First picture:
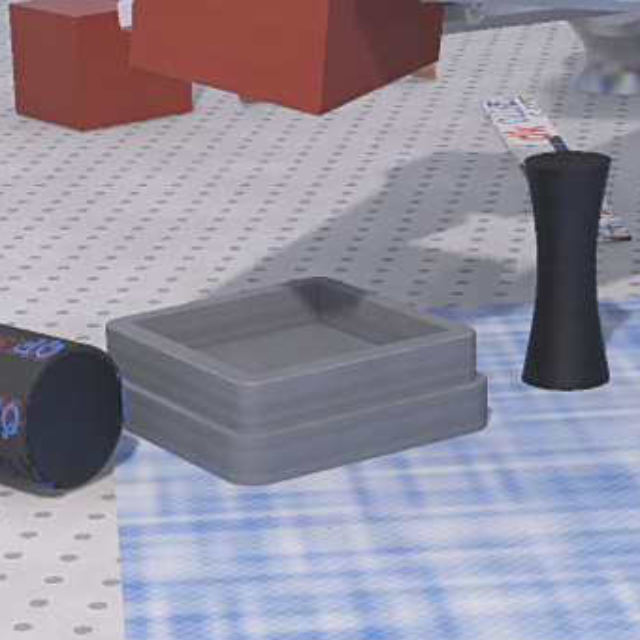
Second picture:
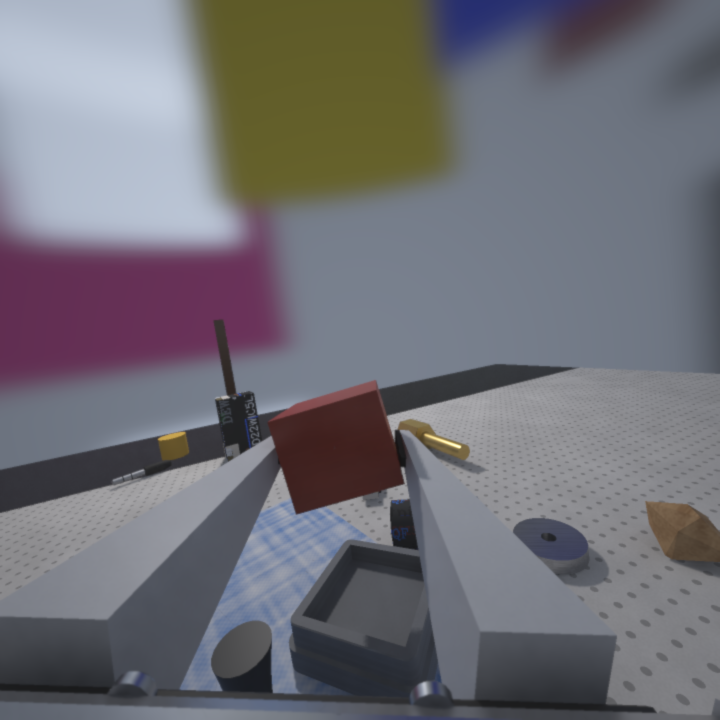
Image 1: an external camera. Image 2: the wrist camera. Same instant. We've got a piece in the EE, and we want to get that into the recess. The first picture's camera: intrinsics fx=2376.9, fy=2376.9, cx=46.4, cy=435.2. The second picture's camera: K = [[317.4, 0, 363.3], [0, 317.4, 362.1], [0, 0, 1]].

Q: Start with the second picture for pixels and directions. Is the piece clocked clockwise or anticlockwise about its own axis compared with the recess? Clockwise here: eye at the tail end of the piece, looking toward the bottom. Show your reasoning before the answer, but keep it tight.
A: Across its bottom, its midline runs from [307, 490] to [400, 464]
Matched to the recess, that would run from [315, 481] to [398, 472]
So it's rolled about 23° anticlockwise
So: Anticlockwise
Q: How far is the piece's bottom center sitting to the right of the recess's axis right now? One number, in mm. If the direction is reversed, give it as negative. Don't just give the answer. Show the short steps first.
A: Bottom at [353, 477], recess at [372, 585]
Gap along the axis ≈ 48.9 mm
Pushed straight in, it lands at [369, 586]
Its miss has a component of 2.4 px to the left
Scale that way ≈ 2.35 px/mm
Offset = 2.4 / 2.35 = 1.0 mm
So: -1.0
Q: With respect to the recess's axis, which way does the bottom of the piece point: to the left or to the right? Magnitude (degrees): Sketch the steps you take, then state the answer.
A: Bottom at [353, 477]
30 mm back along its center line: [332, 408]
If it were straight, that would be at [343, 406]
The difference has a component of 11.0 px to the left
At about 2.47 px/mm, that's 11.0 / 2.47 = 4.5 mm
Its tail end leans asin(4.5 / 30) = 9° that way, so its bottom points to the right
So: Right, 9°
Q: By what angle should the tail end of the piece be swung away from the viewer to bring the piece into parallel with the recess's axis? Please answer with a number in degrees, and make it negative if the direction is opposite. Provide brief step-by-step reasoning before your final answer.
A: Bottom at [353, 477]
30 mm back along its center line: [332, 408]
If it were straight, that would be at [343, 406]
The difference has a component of 1.3 px away from the viewer
At about 0.53 px/mm, that's 1.3 / 0.53 = 2.5 mm
Its tail end leans asin(2.5 / 30) = 5° that way, so its bottom points toward the viewer
So: -5
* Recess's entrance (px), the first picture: [286, 325]
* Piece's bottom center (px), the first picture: [285, 63]
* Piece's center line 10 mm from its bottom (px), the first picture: [289, 9]
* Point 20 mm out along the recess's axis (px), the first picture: [283, 221]
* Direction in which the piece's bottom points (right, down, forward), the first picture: [-0.02, 0.89, 0.46]
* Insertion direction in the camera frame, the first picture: [0.06, 0.94, 0.32]
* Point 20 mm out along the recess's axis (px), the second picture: [365, 541]
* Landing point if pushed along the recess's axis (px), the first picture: [293, 325]
